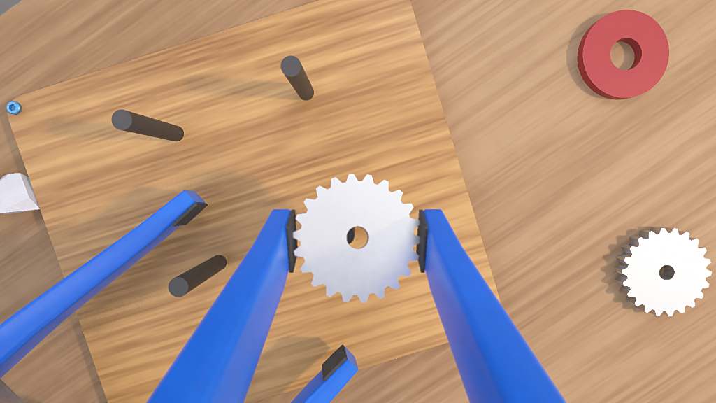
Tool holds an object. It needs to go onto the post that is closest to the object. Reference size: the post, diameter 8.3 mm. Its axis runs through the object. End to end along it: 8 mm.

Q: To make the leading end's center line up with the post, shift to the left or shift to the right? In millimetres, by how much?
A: 5 mm left
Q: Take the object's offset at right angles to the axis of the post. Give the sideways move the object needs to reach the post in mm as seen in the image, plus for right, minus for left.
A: -5 mm
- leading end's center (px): (356, 237)
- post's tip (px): (344, 235)
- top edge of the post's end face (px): (344, 225)
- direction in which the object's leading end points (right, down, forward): [-0.06, 0.09, 0.99]
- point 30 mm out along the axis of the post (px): (341, 246)
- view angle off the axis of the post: 8°
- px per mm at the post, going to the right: 2.4
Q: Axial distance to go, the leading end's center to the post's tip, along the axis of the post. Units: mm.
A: Hard to tell when looking along the axis: roughly 3 to 22 mm. A look from the side would help.
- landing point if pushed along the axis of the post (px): (356, 235)
